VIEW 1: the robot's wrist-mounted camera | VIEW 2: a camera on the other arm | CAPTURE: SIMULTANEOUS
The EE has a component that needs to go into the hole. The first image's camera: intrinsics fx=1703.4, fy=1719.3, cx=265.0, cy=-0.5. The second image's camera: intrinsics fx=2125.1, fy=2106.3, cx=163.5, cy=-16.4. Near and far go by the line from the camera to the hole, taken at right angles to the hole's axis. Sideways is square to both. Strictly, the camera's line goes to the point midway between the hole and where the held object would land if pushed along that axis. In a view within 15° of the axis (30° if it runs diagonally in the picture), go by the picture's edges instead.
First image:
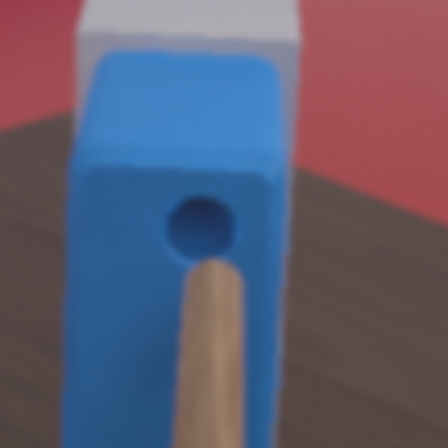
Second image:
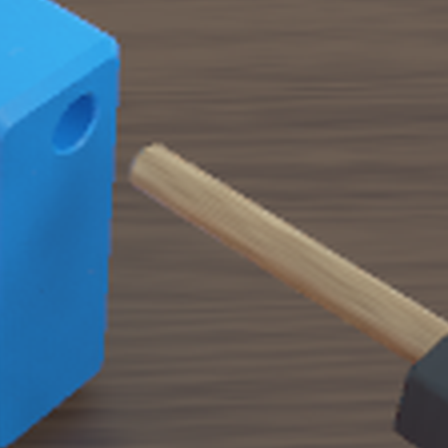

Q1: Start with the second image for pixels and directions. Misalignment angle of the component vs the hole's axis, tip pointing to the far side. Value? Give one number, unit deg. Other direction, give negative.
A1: 0
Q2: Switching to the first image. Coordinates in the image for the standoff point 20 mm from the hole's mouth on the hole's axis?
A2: [196, 305]
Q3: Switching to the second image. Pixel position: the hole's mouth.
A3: [76, 124]
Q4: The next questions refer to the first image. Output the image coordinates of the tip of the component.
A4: [213, 282]
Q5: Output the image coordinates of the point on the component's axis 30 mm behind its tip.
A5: [208, 412]
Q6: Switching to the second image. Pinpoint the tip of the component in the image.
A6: [140, 161]
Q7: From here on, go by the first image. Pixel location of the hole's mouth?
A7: [200, 232]
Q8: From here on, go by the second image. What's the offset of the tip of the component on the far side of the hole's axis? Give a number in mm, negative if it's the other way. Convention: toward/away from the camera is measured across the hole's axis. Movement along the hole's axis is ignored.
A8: 2.5
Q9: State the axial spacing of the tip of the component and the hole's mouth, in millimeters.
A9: 10.3 mm
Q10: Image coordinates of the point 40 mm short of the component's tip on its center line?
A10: [374, 308]
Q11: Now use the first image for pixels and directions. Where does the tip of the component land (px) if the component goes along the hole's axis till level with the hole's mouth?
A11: [215, 245]
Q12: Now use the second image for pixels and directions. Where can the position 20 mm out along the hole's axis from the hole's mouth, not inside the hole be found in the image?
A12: [186, 193]
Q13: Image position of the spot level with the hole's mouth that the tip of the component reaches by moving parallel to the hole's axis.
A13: [85, 127]
